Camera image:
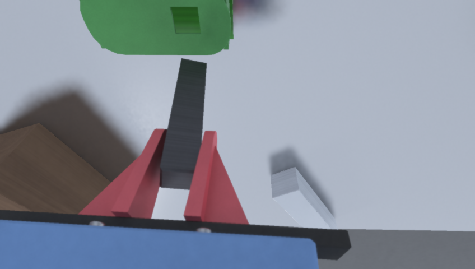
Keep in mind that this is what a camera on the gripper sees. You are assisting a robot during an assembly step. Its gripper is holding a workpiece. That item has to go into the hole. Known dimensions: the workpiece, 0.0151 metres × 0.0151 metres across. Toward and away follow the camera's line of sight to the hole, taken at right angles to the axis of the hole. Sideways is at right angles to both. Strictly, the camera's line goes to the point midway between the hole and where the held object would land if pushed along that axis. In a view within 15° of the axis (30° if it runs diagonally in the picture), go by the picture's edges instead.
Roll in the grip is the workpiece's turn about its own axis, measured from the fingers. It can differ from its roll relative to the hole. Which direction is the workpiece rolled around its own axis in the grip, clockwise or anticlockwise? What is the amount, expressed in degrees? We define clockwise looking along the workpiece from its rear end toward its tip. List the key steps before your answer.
Across its tip, its midline runs from [182, 68] to [203, 72]
Square in the fingers, that would run from [182, 70] to [203, 69]
So it's rolled about 15° clockwise
Final answer: Clockwise, 15°

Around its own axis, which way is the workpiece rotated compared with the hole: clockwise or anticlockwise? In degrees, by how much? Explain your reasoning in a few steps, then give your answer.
Across its tip, its midline runs from [182, 68] to [203, 72]
Matched to the hole, that would run from [182, 70] to [203, 69]
So it's rolled about 15° clockwise
Final answer: Clockwise, 15°

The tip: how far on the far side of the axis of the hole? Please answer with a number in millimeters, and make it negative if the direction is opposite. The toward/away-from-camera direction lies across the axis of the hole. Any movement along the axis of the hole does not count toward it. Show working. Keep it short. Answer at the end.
Tip at [192, 70], hole at [186, 20]
Gap along the axis ≈ 11.3 mm
Pushed straight in, it lands at [195, 60]
Its miss has a component of 32.5 px further from the camera
Scale that way ≈ 1.48 px/mm
Offset = 32.5 / 1.48 = 22.0 mm
Final answer: 22.0

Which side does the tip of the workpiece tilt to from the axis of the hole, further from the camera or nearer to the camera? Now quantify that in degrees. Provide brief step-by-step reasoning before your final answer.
Tip at [192, 70]
50 mm back along its center line: [185, 129]
If it were straight, that would be at [176, 129]
The difference has a component of 2.6 px nearer to the camera
At about 1.36 px/mm, that's 2.6 / 1.36 = 1.9 mm
Its rear end leans asin(1.9 / 50) = 2° that way, so its tip points further from the camera
Final answer: Further, 2°

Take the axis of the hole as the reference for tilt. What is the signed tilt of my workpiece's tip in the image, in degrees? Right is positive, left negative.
-4°

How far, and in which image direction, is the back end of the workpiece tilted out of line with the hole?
4° to the right

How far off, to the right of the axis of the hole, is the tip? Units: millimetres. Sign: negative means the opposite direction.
12.4

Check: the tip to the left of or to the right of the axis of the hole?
Right

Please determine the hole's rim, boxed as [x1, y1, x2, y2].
[169, 6, 201, 34]

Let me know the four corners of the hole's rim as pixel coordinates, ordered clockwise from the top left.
[169, 6], [197, 6], [201, 34], [175, 33]

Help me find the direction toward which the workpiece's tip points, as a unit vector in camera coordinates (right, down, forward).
[-0.05, -0.75, 0.66]

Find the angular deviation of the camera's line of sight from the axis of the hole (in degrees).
27°

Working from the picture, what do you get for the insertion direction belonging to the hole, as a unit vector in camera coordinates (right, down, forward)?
[0.03, -0.75, 0.66]
